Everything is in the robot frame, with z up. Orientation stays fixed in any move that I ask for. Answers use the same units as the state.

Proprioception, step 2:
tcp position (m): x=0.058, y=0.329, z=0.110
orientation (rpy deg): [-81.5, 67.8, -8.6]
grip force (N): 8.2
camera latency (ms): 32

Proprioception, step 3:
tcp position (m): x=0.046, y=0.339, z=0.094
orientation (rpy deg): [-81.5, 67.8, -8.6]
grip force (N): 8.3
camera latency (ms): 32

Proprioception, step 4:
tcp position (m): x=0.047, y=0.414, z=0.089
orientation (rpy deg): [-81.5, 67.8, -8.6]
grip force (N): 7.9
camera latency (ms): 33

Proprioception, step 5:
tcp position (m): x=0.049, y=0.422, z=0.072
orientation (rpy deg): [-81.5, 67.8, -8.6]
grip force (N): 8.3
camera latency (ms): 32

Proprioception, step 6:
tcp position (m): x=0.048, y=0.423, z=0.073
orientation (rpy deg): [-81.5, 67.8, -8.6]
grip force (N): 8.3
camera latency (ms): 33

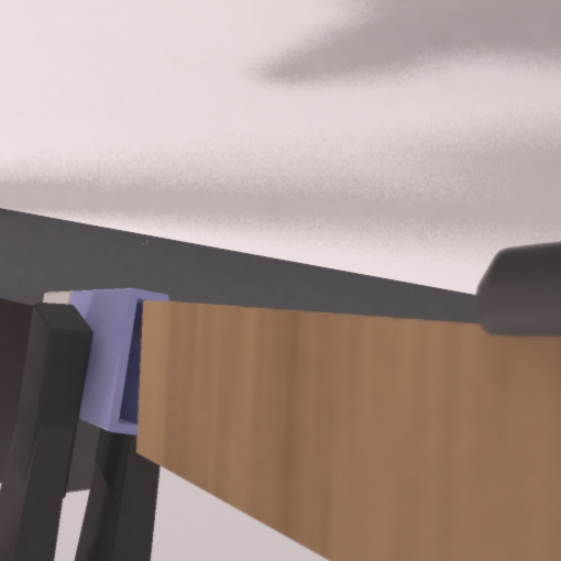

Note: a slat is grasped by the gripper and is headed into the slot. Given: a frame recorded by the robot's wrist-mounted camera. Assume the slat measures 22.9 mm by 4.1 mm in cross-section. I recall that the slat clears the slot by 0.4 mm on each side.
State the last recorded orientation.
[-81.5, 67.8, -8.6]
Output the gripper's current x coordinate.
0.048 m
